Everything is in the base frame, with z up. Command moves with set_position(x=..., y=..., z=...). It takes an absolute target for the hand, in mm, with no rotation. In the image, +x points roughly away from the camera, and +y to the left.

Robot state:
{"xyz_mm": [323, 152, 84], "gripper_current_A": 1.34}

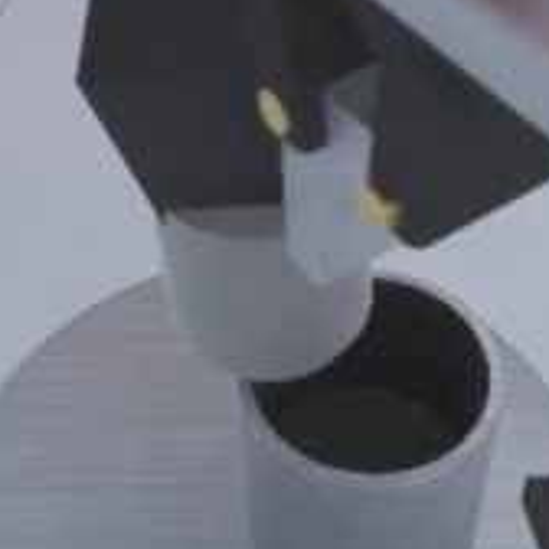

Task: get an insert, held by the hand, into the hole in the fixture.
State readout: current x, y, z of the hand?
[323, 152, 84]
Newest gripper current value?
1.34 A
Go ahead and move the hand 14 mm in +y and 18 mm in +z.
set_position(x=323, y=166, z=102)
